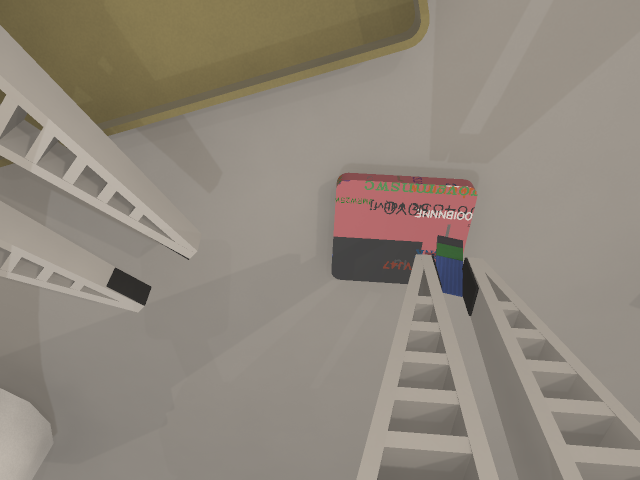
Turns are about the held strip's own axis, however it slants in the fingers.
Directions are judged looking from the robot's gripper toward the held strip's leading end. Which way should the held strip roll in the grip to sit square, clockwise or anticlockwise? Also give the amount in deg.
3° anticlockwise

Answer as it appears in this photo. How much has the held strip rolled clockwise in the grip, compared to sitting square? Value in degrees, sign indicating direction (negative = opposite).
+3
